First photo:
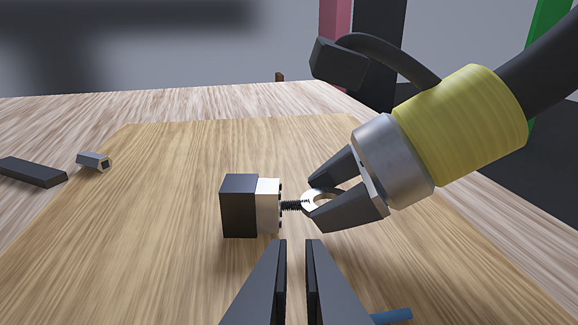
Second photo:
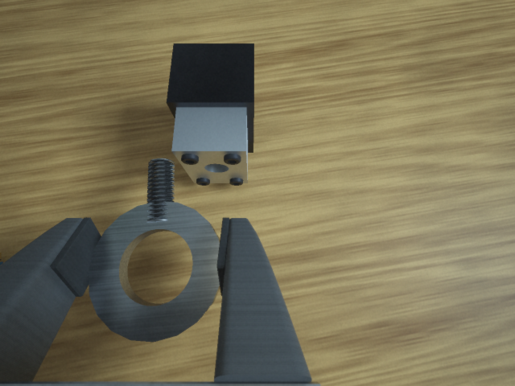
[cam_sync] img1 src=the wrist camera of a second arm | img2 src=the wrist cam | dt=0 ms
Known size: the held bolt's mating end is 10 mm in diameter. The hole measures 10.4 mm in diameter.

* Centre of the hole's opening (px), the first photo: x=279, y=203
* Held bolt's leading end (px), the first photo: x=279, y=205
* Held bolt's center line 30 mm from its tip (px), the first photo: x=317, y=204
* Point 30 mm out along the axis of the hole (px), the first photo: x=314, y=203
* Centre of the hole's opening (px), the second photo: x=216, y=168
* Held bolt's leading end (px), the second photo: x=161, y=162
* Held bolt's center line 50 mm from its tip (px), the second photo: x=158, y=302
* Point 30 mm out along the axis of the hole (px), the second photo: x=213, y=239
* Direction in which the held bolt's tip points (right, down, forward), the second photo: [-0.09, -0.95, 0.31]
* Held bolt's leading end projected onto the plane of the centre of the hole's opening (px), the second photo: x=162, y=159
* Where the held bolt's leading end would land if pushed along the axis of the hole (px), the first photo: x=277, y=205
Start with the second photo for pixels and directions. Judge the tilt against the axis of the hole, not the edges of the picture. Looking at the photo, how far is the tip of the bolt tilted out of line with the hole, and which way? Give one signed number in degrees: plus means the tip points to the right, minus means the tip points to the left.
-5°
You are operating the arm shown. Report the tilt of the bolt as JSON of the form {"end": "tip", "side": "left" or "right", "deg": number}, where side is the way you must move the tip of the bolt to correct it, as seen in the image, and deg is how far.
{"end": "tip", "side": "right", "deg": 5}
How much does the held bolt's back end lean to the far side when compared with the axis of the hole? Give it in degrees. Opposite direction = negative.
-1
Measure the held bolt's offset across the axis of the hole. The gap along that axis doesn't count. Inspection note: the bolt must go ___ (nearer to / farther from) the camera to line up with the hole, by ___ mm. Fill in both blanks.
Farther from, 5 mm
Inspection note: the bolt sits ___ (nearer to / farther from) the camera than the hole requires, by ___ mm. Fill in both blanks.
Nearer to, 5 mm
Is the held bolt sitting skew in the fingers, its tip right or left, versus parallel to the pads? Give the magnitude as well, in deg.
Left, 5 degrees
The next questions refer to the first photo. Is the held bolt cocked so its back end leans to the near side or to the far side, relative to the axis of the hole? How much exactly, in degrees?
Far side, 4 degrees
